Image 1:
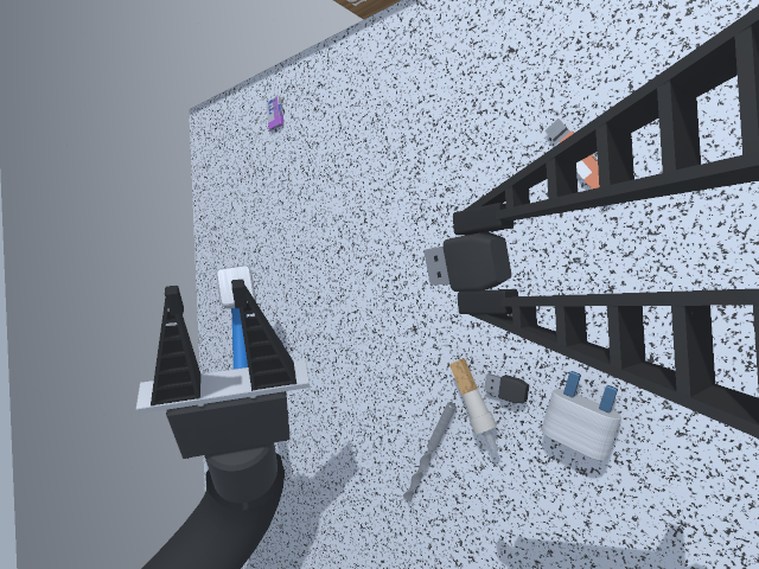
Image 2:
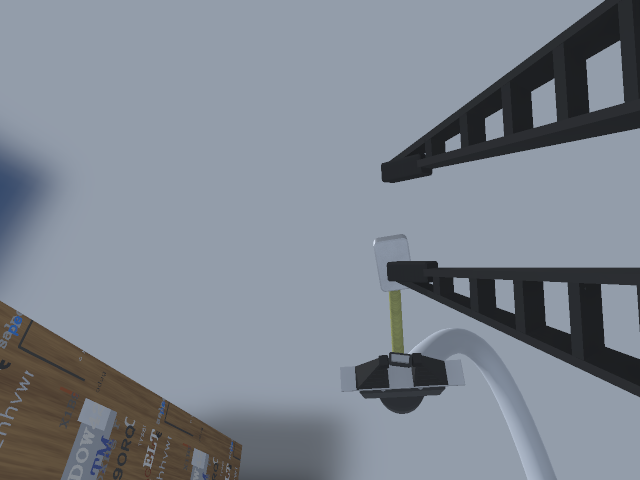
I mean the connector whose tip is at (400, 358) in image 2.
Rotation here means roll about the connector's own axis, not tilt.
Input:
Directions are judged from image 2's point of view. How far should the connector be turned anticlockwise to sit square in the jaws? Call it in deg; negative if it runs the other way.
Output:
10.3
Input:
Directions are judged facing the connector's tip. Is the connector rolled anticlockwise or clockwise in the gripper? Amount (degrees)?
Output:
10.3 deg clockwise
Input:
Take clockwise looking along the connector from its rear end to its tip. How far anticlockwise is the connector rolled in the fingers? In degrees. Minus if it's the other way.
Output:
10.3
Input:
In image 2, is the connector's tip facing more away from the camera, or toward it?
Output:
Toward
